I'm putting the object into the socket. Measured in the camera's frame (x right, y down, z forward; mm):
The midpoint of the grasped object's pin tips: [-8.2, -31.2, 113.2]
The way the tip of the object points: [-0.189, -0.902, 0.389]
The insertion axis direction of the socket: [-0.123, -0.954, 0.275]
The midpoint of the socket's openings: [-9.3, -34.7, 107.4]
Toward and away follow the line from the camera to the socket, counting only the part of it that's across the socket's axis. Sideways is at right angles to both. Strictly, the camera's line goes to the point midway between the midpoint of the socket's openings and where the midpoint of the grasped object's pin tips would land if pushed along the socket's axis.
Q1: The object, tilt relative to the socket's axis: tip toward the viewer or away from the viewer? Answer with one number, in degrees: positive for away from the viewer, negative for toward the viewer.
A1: 7
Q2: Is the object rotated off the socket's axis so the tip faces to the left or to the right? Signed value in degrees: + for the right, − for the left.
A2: -4
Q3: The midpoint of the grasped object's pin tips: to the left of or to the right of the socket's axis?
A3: right
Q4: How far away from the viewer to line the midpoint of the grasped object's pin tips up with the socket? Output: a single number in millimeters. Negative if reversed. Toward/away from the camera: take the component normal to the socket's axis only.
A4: -6.5
